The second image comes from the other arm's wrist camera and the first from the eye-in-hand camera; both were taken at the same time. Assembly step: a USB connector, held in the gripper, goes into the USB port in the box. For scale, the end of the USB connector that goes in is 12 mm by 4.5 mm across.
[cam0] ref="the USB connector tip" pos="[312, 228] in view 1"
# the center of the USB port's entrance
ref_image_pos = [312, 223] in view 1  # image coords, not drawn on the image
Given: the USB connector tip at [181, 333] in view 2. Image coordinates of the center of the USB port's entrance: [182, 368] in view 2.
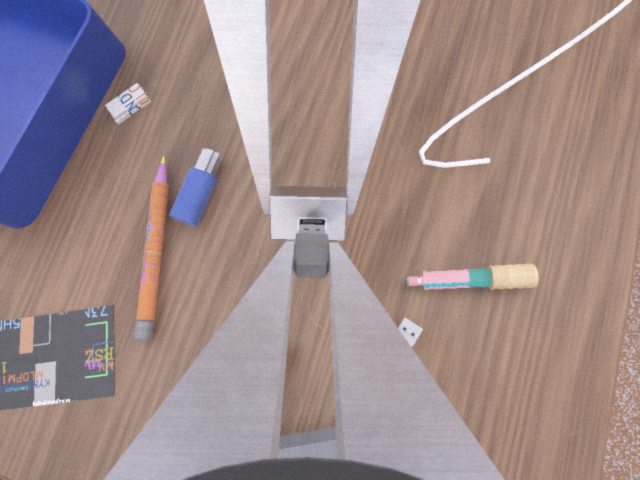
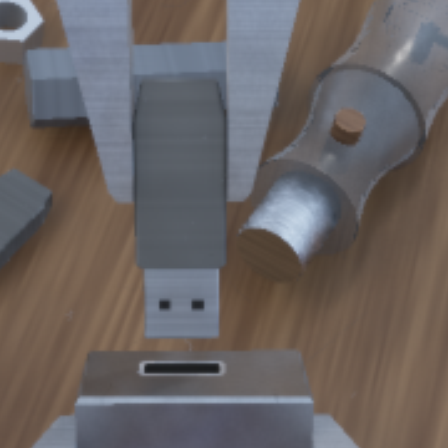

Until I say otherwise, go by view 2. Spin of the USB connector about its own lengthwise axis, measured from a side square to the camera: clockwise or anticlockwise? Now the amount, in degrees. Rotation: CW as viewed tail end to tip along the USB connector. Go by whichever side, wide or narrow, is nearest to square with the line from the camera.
1° clockwise
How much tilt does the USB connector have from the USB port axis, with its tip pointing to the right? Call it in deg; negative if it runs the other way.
0
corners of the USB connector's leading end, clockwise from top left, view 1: [299, 224], [325, 224], [324, 233], [299, 232]
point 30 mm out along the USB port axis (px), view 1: [311, 252]
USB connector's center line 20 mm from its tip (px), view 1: [311, 248]
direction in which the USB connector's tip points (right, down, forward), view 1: [-0.01, -0.43, 0.90]
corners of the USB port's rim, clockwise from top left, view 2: [145, 363], [219, 362], [220, 373], [144, 373]
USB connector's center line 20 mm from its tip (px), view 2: [180, 213]
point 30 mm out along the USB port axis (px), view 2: [180, 187]
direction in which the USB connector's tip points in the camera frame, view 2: [0.00, 0.92, 0.38]
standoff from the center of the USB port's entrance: 6.0 mm
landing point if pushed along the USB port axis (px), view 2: [182, 368]
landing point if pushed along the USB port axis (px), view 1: [312, 223]
